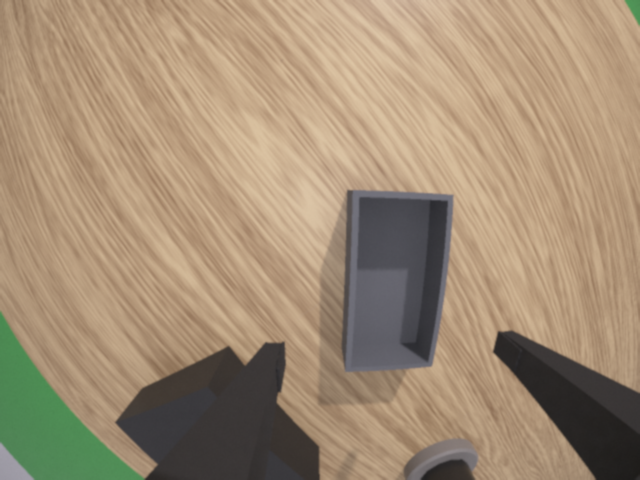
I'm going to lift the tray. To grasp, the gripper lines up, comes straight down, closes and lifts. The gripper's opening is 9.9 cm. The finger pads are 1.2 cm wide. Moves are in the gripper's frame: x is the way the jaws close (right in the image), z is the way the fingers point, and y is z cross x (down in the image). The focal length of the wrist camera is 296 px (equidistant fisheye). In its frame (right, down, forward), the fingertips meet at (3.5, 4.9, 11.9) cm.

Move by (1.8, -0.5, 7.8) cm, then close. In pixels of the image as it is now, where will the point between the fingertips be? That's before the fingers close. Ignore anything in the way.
(396, 284)

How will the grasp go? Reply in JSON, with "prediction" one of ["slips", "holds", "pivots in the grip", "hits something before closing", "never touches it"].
{"prediction": "holds"}
